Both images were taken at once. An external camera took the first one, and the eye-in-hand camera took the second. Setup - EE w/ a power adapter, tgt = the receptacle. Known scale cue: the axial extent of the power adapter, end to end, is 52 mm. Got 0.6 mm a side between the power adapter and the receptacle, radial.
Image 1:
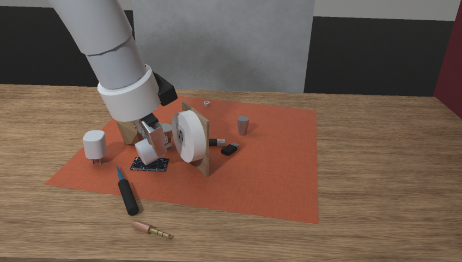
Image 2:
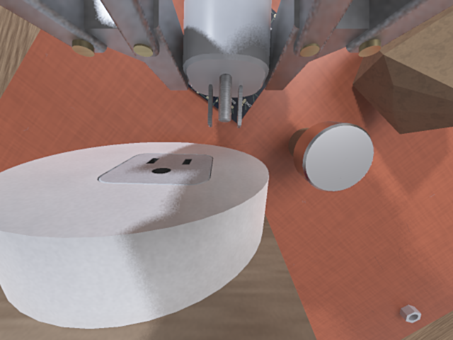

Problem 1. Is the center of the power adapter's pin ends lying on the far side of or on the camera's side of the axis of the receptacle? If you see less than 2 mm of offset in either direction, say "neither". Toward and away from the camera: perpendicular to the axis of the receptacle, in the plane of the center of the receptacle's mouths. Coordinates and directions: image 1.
Far side
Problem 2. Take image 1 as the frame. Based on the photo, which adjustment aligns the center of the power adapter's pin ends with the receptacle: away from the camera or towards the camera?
Towards
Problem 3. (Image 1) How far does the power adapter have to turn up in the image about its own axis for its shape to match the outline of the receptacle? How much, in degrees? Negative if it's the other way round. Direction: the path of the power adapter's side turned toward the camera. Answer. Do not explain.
2
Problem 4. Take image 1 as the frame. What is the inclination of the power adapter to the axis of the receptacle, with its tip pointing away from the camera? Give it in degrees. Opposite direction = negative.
-8
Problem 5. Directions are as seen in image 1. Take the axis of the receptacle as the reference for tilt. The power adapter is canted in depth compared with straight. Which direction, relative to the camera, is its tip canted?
Toward the camera
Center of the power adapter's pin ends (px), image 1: x=168, y=140
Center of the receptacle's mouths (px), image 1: x=180, y=135
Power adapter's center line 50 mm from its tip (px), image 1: x=141, y=154
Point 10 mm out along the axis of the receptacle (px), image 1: x=175, y=136
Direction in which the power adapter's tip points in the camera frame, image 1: [0.83, -0.45, 0.33]
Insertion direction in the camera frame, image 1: [0.85, -0.22, 0.48]
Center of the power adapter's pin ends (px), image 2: x=224, y=124
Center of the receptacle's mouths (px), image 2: x=166, y=165
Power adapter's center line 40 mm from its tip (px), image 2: x=227, y=22
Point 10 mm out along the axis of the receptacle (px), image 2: x=164, y=136
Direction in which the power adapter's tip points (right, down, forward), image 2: [-0.03, 1.00, 0.05]
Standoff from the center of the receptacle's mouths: 13.4 mm
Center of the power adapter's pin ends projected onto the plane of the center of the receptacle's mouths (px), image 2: x=223, y=155
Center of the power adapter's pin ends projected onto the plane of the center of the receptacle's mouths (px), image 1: x=175, y=138
